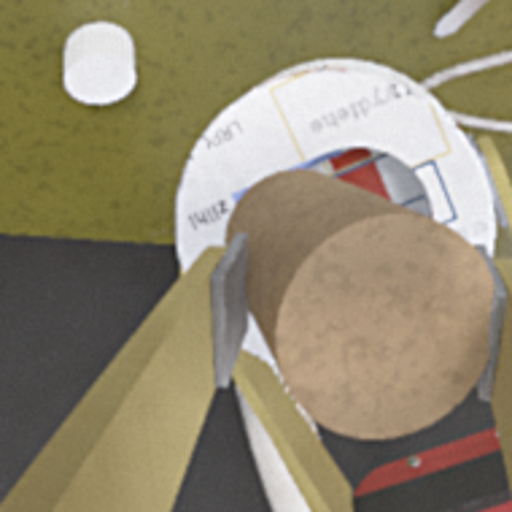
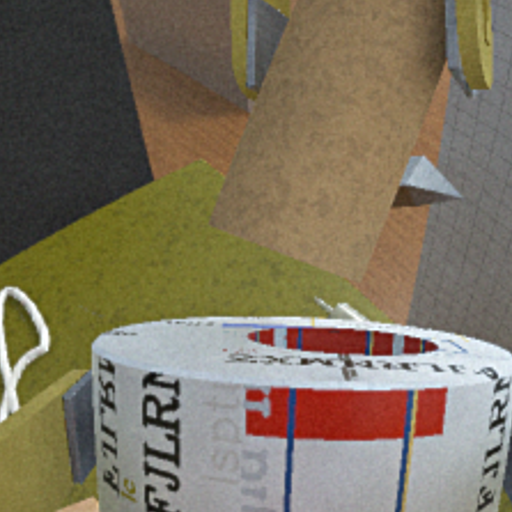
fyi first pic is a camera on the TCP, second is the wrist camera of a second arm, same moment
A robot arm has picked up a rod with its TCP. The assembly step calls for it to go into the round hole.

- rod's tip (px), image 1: [296, 241]
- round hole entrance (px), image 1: [357, 221]
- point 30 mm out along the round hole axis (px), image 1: [354, 270]
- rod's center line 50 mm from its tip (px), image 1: [373, 313]
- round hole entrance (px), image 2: [343, 339]
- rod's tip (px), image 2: [284, 252]
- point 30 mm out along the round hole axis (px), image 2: [349, 170]
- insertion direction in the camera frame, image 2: [-0.02, 0.97, 0.22]
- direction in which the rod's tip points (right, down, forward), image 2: [-0.35, 0.90, 0.26]
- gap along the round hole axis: 15 mm
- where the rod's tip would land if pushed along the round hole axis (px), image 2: [282, 332]
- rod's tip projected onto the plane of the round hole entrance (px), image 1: [303, 220]

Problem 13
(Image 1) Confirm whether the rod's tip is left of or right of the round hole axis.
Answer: left

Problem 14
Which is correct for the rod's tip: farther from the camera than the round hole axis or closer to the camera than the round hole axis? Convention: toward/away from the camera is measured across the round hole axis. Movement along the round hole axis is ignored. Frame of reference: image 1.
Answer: farther

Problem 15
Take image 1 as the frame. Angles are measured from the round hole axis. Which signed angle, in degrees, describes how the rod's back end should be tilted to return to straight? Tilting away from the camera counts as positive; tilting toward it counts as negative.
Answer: +11°

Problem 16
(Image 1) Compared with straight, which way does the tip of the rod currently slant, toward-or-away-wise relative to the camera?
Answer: Away from the camera

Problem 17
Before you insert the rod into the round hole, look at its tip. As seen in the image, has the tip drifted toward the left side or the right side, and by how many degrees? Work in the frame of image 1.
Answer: The left side, 16 degrees

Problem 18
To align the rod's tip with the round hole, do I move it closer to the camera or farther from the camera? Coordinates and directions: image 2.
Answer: closer

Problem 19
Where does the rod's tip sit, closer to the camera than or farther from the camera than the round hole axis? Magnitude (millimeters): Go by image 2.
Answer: farther, 5 mm

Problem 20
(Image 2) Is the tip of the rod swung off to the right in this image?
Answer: No.

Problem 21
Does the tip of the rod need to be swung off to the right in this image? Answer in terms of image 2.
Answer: Yes.
